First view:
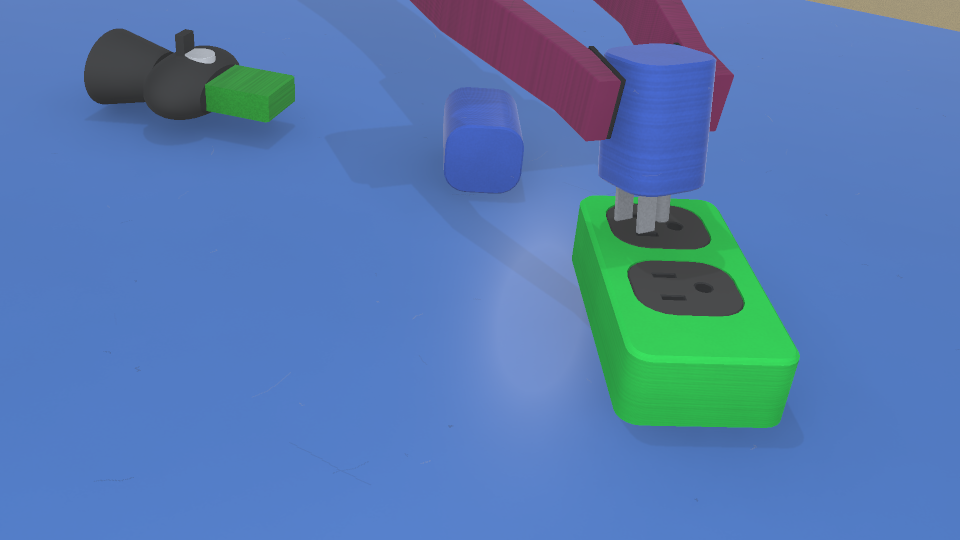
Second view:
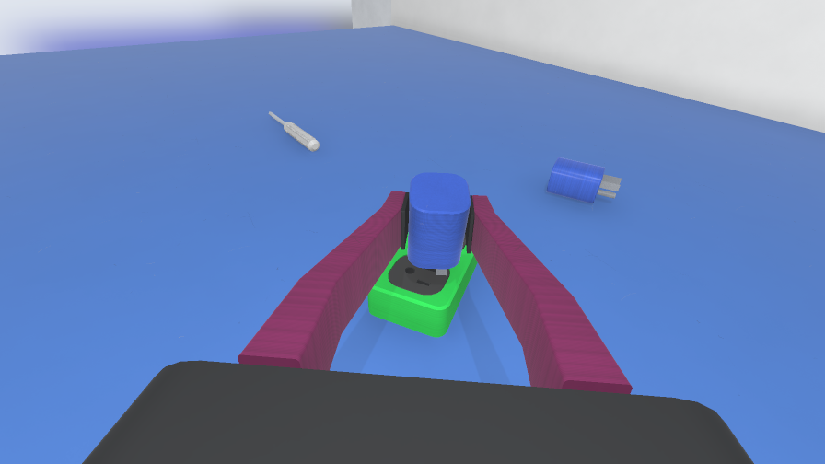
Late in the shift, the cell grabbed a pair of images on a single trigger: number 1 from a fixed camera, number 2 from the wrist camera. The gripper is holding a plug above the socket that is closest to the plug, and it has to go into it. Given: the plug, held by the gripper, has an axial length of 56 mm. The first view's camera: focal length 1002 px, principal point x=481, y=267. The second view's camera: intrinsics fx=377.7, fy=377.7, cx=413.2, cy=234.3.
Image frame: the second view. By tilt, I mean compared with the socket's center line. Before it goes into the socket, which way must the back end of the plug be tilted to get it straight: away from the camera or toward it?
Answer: The back end must be tilted 9° away from the camera.
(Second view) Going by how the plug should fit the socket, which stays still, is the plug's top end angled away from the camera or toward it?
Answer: The top end is angled 9 degrees toward the camera.
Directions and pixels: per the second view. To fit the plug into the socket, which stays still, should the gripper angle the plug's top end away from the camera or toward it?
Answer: Angle the top end 9 degrees away from the camera.
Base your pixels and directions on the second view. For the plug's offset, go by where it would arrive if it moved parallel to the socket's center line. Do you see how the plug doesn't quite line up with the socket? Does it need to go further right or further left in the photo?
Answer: It needs to go further left.
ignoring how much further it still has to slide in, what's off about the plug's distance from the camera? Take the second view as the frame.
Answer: it's too far
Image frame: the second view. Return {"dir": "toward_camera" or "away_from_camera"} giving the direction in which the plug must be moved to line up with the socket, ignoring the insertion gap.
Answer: {"dir": "toward_camera"}
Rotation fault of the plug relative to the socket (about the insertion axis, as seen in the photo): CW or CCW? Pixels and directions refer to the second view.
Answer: CCW
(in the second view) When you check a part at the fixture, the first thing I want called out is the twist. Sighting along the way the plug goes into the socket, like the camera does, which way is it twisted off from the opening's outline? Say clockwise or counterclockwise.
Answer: counterclockwise
